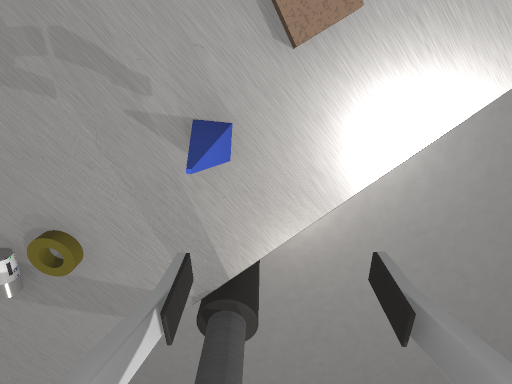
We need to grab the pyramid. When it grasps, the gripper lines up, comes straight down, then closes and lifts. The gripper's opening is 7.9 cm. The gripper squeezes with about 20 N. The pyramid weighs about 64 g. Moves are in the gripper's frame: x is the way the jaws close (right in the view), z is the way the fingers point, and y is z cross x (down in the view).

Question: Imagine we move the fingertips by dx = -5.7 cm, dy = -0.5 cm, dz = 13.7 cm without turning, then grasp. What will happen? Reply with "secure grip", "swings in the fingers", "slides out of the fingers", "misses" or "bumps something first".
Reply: secure grip

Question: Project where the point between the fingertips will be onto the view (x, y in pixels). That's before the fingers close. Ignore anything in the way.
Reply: [209, 163]

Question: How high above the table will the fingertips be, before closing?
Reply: 6.7 cm

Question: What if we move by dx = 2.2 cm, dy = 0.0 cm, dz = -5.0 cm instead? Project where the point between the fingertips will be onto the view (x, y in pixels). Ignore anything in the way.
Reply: [370, 382]

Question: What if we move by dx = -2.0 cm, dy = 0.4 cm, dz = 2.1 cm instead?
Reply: [239, 246]

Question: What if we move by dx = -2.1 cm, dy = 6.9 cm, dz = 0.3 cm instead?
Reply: [241, 361]

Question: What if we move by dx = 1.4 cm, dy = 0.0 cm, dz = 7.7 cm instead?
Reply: [293, 195]

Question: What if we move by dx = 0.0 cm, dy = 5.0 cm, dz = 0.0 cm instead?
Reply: [279, 344]

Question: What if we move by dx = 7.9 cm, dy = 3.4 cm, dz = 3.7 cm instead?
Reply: [407, 271]

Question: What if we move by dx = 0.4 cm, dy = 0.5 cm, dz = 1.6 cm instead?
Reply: [285, 253]
